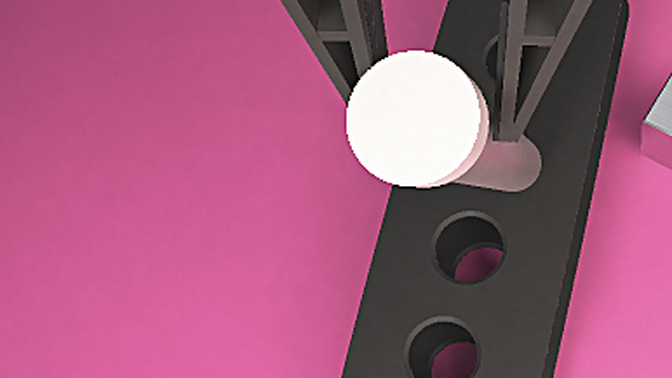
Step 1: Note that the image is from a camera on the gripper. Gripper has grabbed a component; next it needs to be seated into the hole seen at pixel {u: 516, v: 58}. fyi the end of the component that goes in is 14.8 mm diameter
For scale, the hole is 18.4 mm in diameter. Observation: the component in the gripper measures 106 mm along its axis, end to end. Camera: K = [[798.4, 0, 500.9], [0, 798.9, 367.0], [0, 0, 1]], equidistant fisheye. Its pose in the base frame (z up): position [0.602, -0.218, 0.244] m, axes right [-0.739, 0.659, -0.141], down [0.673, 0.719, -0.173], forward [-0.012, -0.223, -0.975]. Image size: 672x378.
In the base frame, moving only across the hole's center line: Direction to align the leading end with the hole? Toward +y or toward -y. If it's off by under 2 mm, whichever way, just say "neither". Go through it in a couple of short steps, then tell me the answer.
Move to the right ≈ 8.4 mm, along [-0.87, 0.49, 0.00]
Move further from the camera ≈ 37.2 mm, along [-0.49, -0.87, 0.00]
y: 8.4 × 0.49 + 37.2 × -0.87 = -28.2 mm
Answer: -y

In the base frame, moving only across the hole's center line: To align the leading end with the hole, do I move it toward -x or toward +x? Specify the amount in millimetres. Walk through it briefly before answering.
Move to the right ≈ 8.4 mm, along [-0.87, 0.49, 0.00]
Move further from the camera ≈ 37.2 mm, along [-0.49, -0.87, 0.00]
x: 8.4 × -0.87 + 37.2 × -0.49 = -25.5 mm
Answer: -x, 25.5 mm

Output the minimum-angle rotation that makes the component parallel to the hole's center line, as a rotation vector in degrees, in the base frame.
[16, -14, 0]

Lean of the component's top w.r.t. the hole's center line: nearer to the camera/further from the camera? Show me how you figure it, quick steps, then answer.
Leading end at [513, 163]
50 mm back along its center line: [482, 149]
If it were straight, that would be at [481, 63]
The difference has a component of 75.0 px nearer to the camera
At about 4.27 px/mm, that's 75.0 / 4.27 = 17.6 mm
Its top leans asin(17.6 / 50) = 21° that way, so its leading end points further from the camera
Answer: nearer

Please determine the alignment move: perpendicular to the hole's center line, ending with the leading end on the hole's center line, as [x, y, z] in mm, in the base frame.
[-25.4, -28.4, 0.0]

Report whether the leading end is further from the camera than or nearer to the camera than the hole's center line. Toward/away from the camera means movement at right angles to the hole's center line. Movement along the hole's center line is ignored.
nearer

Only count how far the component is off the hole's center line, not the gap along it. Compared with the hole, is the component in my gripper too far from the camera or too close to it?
It's too close to the camera.

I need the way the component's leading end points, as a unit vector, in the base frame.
[-0.24, -0.27, -0.93]
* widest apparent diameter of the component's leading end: 51 px
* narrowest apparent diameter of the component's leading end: 50 px
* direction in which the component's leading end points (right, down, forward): [0.14, -0.19, 0.97]
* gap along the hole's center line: 9.0 mm
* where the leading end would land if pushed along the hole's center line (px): [517, 177]
